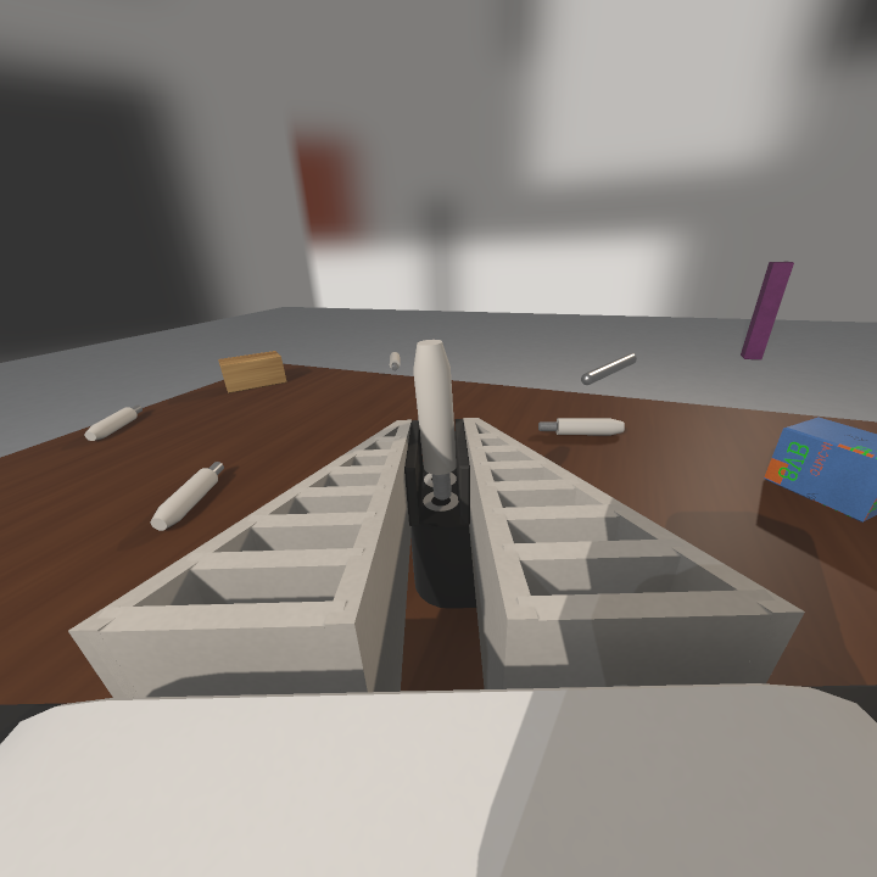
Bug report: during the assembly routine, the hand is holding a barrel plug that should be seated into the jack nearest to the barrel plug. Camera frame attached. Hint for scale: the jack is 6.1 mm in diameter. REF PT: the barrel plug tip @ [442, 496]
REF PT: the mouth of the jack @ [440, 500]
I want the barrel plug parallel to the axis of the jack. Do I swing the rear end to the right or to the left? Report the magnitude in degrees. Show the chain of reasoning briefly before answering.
Lower end at [442, 496]
30 mm back along its center line: [435, 407]
If it were straight, that would be at [439, 406]
The difference has a component of 4.2 px to the left
At about 3.6 px/mm, that's 4.2 / 3.6 = 1.2 mm
Its rear end leans asin(1.2 / 30) = 2° that way, so its lower end points to the right
Final answer: Right, 2 deg
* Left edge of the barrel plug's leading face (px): [436, 496]
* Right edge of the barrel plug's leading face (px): [449, 495]
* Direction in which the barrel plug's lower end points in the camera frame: [0.08, 0.89, 0.45]
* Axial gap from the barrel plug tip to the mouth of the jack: 1.5 mm
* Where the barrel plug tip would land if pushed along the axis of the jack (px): [443, 500]
